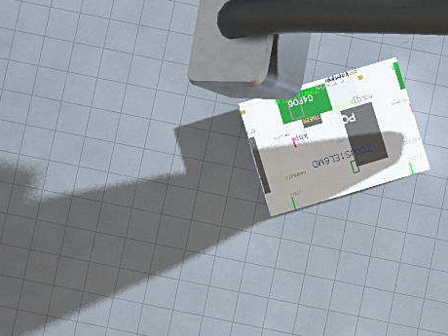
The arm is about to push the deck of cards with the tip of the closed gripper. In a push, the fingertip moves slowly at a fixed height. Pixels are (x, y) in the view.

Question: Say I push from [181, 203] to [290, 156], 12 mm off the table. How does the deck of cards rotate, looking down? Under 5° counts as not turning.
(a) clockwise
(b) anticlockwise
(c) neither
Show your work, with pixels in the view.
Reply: In the view, it goes mostly right.
The center of mass is at [332, 138].
The push's line passes through the center of mass.
Pushing right, through the center of mass, slides it with almost no turn.
Answer: c
